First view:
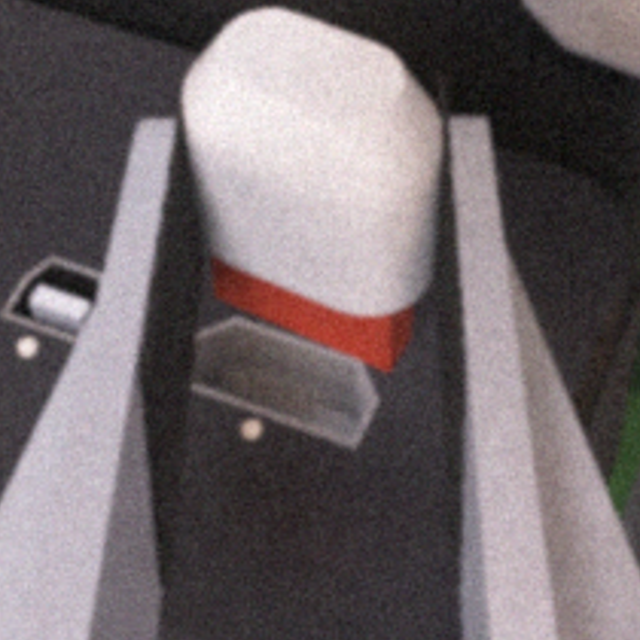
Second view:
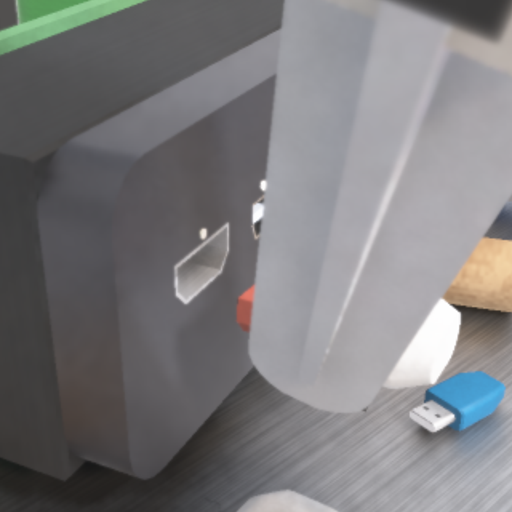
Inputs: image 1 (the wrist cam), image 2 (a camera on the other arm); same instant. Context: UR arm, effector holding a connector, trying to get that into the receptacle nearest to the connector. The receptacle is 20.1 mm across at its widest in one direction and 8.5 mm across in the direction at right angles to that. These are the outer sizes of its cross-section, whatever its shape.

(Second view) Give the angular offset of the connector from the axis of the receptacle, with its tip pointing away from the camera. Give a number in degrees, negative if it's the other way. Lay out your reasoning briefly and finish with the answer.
Tip at (259, 297)
30 mm back along its center line: (413, 338)
If it were straight, that would be at (413, 335)
The difference has a component of 0.4 px farther from the camera
At about 1.26 px/mm, that's 0.4 / 1.26 = 0.3 mm
Its rear end leans asin(0.3 / 30) = 1° that way, so its tip points closer to the camera
=> -1
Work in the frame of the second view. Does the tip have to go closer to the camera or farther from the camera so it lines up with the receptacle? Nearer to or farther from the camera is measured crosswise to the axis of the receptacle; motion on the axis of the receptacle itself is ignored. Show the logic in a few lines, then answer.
The second view: tip at (259, 297), receptacle at (203, 265)
The first view: tip at (320, 306), receptacle at (279, 376)
Let g be the gap along the axis, d the offset away from the second view's camera, and s the offset downward in the second view
s ≈ 3.3 mm
In the second view it looks 11.7 mm out along the axis: 0.9 g + 0.44 d = 11.7
In the first view it looks 4.7 mm across the axis (right is positive): -0.49 d + 0.87 s = 4.7
Solving: g = 14.8 mm, d = -3.7 mm
=> Farther
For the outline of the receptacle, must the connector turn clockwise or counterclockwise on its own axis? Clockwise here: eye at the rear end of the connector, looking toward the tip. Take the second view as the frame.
Counterclockwise
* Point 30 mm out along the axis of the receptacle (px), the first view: (263, 206)
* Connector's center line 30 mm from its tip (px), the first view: (311, 109)
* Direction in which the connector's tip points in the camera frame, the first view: [0.02, 0.66, 0.75]
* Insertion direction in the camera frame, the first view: [0.03, 0.64, 0.77]
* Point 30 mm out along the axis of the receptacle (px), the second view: (345, 299)
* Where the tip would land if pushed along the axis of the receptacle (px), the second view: (191, 280)
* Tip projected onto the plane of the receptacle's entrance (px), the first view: (325, 384)
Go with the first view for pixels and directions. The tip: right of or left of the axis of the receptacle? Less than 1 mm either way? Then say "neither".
Right
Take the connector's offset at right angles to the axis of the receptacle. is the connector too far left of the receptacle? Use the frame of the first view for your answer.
no
